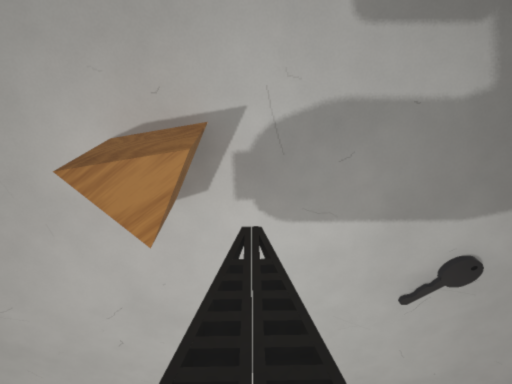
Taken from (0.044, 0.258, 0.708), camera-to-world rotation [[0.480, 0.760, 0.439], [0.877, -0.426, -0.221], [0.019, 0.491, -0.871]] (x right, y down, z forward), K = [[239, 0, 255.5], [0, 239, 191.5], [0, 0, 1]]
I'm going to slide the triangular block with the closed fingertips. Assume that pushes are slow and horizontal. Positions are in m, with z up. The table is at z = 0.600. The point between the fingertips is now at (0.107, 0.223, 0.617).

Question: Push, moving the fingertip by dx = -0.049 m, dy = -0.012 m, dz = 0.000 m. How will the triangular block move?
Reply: It slides, and turns counterclockwise by about 25° (seen from above).

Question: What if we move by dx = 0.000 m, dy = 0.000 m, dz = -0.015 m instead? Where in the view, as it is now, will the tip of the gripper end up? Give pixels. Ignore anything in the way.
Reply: (251, 212)

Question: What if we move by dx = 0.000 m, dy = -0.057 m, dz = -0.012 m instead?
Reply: (165, 256)
